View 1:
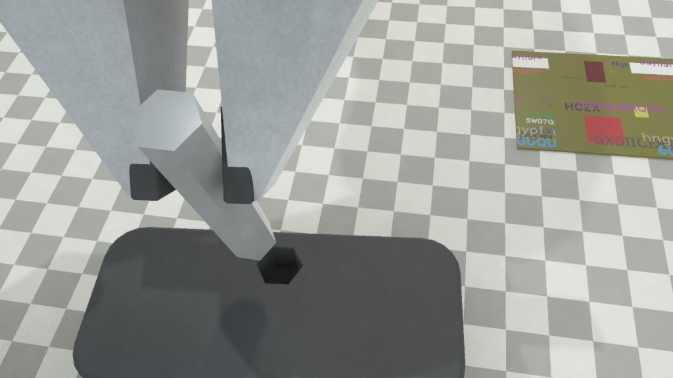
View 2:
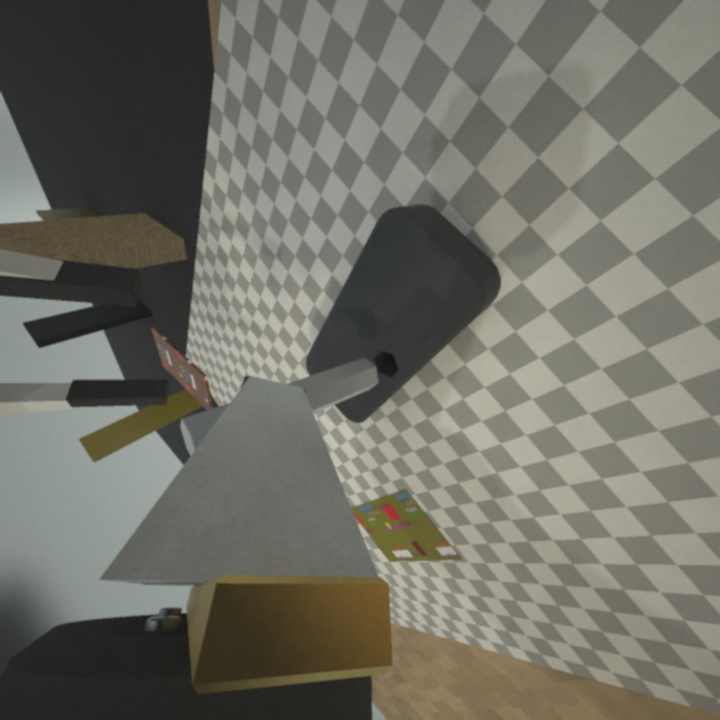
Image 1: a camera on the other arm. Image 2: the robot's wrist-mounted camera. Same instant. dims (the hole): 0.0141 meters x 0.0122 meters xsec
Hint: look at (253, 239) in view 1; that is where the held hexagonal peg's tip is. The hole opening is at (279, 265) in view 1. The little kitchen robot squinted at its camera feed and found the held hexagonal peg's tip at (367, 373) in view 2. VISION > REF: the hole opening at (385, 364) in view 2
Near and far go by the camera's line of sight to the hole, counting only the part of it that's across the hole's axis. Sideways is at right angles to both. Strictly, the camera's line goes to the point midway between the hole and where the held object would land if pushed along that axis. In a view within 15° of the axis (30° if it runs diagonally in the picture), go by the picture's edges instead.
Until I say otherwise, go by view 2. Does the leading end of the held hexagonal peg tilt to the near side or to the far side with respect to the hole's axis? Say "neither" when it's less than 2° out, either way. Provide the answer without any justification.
neither
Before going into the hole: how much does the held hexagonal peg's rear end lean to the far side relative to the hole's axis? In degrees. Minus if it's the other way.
0
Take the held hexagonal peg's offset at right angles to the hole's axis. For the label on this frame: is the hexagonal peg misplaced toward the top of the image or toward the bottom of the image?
Top
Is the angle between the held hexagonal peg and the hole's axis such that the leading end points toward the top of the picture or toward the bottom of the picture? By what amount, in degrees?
Down, 11°
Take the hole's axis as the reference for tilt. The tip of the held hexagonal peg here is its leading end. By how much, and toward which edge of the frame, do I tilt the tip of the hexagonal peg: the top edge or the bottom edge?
11° toward the top edge
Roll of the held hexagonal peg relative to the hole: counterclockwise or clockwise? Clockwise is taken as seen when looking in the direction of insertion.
Clockwise
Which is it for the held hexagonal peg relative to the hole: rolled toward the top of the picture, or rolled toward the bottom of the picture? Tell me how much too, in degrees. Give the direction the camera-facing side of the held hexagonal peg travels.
Down, 7°
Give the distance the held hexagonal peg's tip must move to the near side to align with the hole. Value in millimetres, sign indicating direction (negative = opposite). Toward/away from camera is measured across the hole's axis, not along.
-4.8
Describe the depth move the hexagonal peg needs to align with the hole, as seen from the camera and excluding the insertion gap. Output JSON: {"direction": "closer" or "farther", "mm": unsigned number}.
{"direction": "farther", "mm": 4.8}
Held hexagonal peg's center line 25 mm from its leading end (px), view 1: (229, 206)
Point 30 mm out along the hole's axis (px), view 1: (263, 213)
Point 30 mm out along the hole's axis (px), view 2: (342, 396)
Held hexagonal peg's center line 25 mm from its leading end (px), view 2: (316, 392)
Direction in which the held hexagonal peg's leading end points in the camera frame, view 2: [0.73, -0.24, 0.64]
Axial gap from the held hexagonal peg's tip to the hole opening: 16.8 mm
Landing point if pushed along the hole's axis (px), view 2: (390, 357)
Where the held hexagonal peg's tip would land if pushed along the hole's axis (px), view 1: (263, 266)
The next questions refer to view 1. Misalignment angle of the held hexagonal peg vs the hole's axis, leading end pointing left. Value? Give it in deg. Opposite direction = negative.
-6
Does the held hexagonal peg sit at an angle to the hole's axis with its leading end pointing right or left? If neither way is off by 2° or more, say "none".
Right
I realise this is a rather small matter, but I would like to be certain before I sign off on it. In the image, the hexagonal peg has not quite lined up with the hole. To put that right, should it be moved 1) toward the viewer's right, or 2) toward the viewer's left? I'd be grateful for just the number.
1
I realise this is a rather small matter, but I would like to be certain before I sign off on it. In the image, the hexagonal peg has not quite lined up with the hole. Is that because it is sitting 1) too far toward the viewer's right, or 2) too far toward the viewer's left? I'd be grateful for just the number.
2
